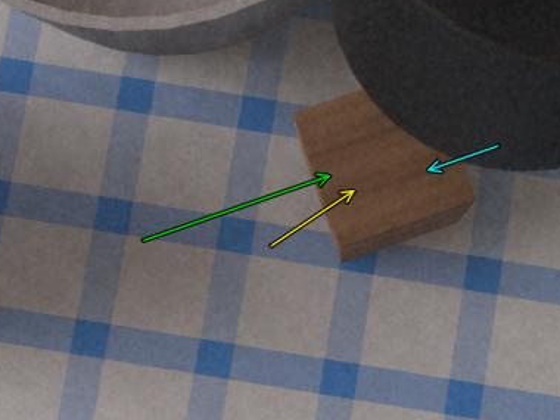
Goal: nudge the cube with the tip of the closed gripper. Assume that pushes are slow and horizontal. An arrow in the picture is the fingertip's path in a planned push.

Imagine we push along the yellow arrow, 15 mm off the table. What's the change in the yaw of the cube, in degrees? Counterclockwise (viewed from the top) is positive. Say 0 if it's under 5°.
0

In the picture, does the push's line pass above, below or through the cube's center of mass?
Through it

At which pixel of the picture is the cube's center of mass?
(381, 171)

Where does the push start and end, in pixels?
From (271, 245) to (353, 190)
